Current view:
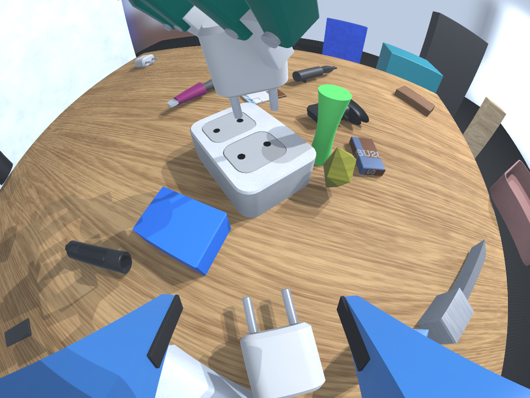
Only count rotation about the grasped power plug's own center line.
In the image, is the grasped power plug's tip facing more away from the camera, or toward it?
away
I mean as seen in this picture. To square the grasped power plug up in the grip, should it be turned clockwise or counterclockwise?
counterclockwise
